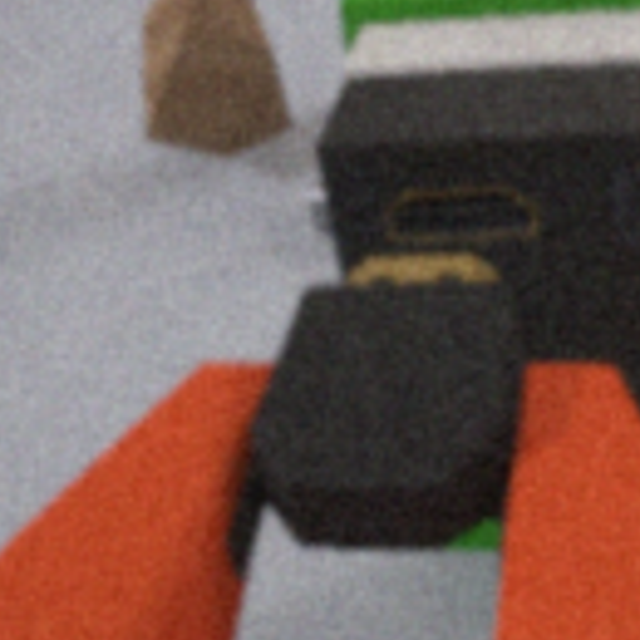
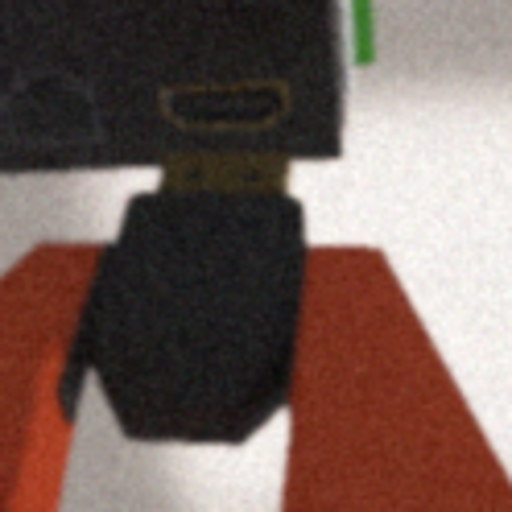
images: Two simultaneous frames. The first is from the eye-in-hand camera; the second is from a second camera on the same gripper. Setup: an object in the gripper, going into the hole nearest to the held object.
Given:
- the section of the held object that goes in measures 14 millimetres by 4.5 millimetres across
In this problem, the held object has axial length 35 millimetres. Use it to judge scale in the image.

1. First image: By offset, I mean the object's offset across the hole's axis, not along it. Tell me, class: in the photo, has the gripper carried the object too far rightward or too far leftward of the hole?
It has carried it too far leftward.

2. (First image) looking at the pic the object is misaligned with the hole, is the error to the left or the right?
to the left

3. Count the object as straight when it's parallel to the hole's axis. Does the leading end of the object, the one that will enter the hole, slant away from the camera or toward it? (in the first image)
away

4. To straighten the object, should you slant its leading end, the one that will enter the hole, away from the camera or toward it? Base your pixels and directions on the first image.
toward
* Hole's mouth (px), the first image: (460, 214)
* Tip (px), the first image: (423, 277)
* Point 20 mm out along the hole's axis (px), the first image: (435, 335)
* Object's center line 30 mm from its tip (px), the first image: (376, 477)
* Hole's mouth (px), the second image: (224, 106)
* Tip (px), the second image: (230, 166)
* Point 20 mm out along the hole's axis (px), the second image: (200, 206)
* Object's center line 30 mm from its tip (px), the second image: (188, 383)
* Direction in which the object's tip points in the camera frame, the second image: [0.00, -0.66, 0.75]
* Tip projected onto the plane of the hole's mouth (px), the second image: (242, 110)
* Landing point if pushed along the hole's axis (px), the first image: (439, 210)

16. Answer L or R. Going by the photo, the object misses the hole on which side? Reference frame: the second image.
R

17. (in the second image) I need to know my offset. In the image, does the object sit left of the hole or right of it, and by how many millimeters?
Right of it, 2.2 mm
